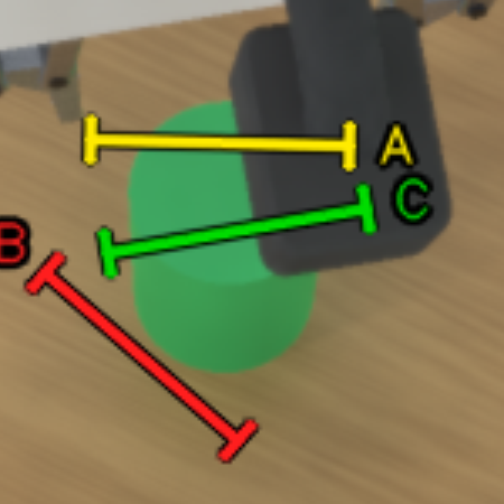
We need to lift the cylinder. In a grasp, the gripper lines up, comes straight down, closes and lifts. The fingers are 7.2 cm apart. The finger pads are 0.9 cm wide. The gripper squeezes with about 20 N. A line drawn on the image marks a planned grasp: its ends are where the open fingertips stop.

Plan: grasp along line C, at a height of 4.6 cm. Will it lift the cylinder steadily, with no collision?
Yes
